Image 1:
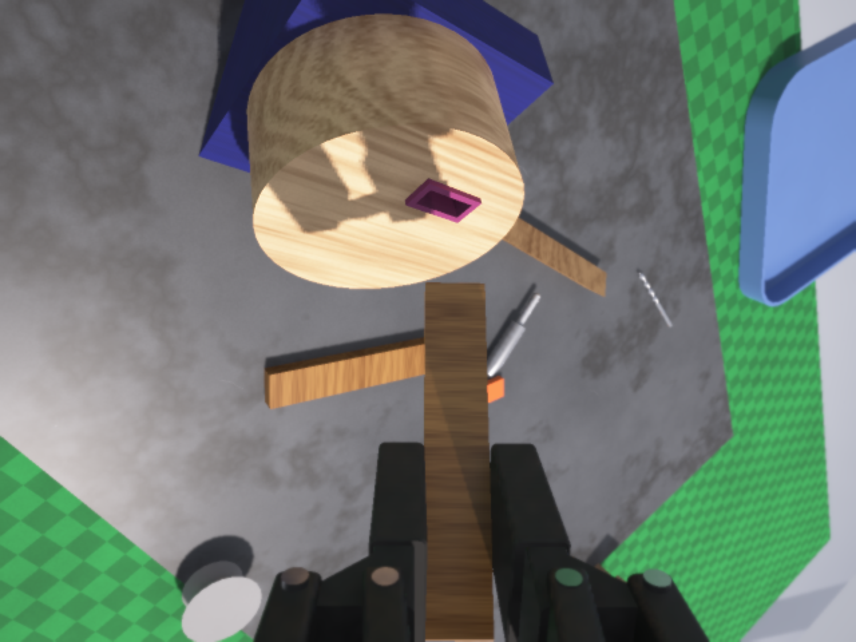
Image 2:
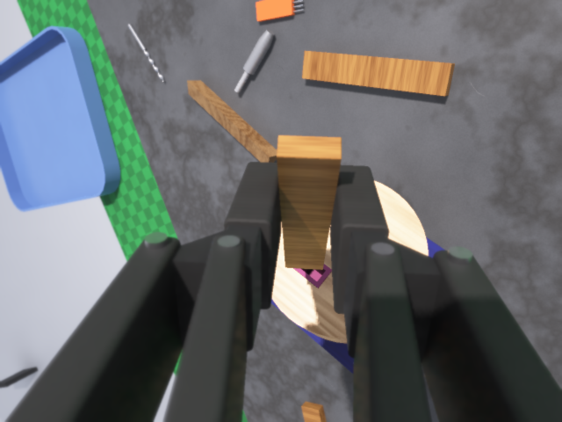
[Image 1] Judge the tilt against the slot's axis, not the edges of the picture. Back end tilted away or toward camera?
away

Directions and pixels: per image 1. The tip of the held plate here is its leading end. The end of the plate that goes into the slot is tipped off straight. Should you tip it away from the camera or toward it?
away

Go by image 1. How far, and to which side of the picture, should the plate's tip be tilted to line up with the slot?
10° to the left

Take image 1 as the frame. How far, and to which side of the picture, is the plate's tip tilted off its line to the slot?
10° to the right

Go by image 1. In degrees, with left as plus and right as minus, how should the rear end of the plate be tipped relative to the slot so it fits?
-10°

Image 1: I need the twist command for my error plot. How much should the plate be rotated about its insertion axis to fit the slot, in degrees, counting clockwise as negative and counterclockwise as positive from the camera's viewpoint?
-38°

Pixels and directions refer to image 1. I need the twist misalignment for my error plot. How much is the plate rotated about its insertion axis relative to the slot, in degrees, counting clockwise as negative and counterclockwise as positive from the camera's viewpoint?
38°

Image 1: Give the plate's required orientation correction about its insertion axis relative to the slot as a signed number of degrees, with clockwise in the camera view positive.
38°

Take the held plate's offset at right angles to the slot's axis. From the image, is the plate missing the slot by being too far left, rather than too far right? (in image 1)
Yes

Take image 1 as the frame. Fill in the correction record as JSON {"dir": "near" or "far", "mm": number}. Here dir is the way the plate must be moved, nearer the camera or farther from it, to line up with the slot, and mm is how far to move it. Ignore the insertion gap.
{"dir": "far", "mm": 5.7}

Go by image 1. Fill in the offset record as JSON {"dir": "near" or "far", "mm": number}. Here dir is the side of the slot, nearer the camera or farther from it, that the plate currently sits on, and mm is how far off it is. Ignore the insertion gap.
{"dir": "near", "mm": 5.7}

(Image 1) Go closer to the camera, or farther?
Farther.
